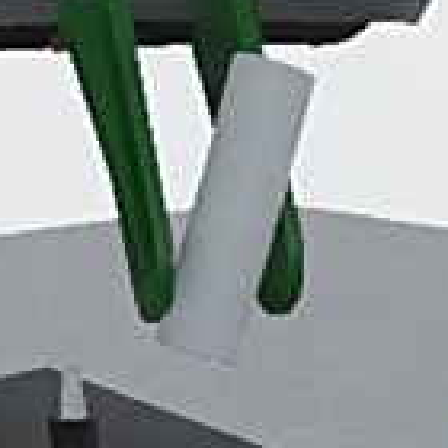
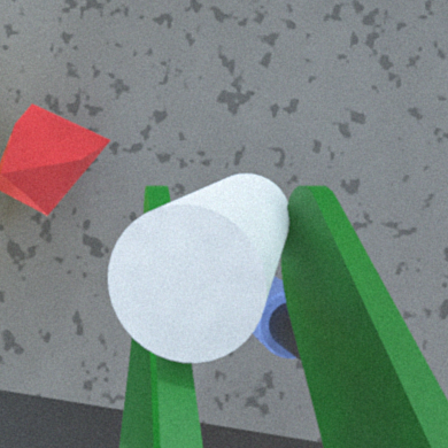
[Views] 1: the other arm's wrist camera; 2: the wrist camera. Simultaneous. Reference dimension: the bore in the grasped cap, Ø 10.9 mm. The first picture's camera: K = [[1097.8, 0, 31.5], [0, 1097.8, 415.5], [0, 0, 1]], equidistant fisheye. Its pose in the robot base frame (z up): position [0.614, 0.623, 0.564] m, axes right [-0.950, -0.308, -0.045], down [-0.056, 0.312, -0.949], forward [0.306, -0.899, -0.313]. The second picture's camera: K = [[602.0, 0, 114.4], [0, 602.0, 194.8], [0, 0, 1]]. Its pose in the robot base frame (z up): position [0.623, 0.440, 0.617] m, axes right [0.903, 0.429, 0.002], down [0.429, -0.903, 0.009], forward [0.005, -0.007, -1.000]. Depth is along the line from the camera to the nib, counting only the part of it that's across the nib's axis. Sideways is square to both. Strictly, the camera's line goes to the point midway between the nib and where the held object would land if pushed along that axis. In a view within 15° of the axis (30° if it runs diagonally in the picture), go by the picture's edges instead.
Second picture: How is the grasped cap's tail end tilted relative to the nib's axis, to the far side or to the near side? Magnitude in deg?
14° to the near side
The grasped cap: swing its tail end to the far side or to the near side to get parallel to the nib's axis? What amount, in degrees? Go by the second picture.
14° to the far side
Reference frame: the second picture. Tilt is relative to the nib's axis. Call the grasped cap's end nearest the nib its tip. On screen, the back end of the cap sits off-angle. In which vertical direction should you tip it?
Up
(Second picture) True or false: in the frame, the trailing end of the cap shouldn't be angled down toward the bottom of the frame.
True
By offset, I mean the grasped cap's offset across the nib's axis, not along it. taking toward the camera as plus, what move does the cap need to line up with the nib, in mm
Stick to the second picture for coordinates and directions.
-28 mm
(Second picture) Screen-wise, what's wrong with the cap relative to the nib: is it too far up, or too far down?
It's too far up on the screen.
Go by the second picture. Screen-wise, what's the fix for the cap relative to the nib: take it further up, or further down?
Take it further down on the screen.
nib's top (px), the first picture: (71, 369)
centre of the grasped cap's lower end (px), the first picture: (195, 351)
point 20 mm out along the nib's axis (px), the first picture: (67, 266)
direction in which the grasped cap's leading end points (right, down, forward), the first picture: [-0.26, 0.95, 0.19]
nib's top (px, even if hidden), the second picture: (329, 353)
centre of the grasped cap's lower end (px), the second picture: (246, 216)
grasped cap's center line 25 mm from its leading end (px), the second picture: (224, 239)
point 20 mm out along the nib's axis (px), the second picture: (377, 389)
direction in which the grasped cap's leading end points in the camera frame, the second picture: [0.32, -0.09, 0.94]
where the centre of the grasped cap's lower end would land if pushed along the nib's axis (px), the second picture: (235, 214)
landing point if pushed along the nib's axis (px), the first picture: (195, 401)
